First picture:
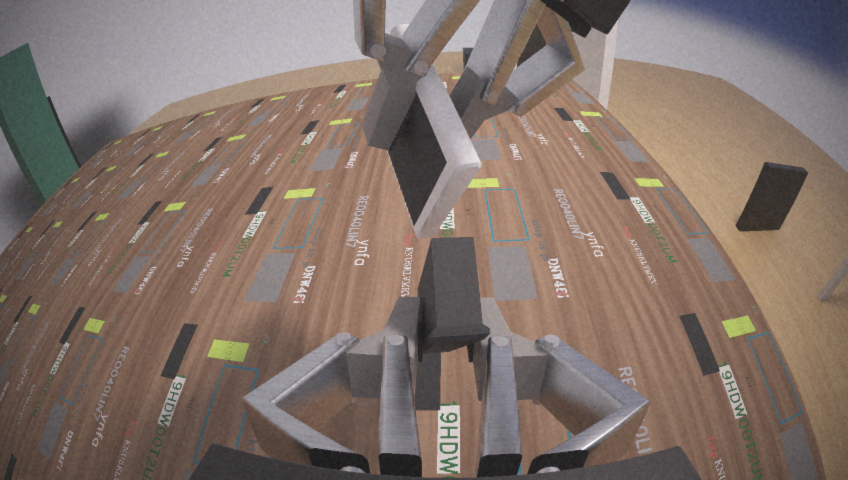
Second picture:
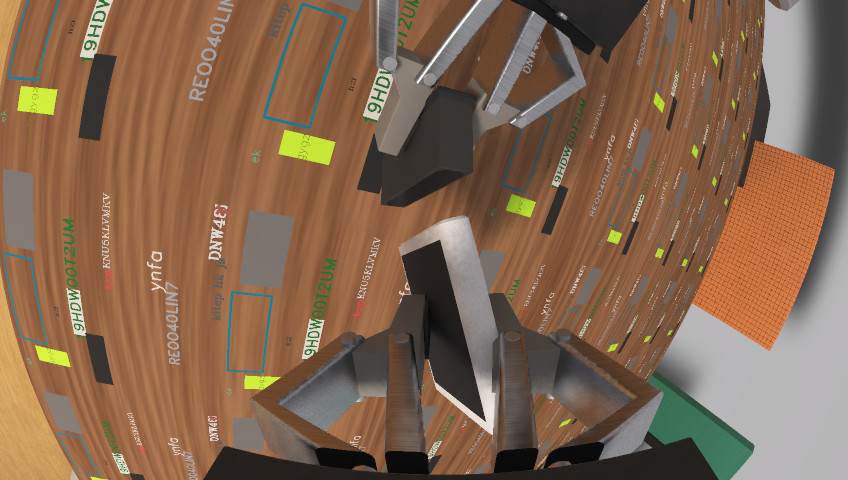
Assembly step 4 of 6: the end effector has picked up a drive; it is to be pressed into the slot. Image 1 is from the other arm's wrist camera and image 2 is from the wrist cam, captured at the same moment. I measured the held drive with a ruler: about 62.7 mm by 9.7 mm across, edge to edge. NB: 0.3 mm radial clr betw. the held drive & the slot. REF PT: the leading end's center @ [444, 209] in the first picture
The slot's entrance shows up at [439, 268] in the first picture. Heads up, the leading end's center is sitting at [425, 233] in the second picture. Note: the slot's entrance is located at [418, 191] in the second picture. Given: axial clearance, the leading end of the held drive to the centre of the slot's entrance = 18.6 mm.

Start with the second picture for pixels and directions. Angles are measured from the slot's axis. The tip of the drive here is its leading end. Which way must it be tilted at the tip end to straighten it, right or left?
right
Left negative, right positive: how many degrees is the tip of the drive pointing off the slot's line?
-16°
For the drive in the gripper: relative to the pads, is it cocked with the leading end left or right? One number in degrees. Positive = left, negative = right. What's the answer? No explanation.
14
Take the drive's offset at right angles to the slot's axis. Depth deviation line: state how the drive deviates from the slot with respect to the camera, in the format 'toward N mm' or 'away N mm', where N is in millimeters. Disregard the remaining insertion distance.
toward 13 mm
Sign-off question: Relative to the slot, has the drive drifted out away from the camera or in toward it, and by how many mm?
In toward the camera, 13 mm
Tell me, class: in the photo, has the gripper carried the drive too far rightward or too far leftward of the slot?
It has carried it too far rightward.
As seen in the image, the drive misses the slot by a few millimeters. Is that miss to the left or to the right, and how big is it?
To the right, 3 mm
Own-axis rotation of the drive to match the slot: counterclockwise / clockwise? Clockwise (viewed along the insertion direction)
Clockwise
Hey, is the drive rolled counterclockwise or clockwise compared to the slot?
Counterclockwise
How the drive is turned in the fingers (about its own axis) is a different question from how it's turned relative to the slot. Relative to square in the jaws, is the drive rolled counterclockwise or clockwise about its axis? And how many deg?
20° clockwise
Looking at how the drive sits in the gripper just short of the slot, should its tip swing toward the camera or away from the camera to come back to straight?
Its tip should swing 3° away from the camera.
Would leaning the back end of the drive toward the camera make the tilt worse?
No
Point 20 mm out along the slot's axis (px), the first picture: [435, 221]
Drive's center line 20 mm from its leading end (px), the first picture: [426, 164]
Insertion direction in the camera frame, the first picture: [0.06, 0.93, -0.36]
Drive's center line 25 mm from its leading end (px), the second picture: [443, 299]
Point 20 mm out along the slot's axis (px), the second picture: [416, 240]
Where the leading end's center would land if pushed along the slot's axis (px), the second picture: [427, 183]
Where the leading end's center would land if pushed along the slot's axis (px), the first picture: [448, 258]
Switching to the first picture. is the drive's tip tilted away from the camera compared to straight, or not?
yes
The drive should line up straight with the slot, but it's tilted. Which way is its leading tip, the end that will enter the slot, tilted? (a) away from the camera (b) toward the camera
a
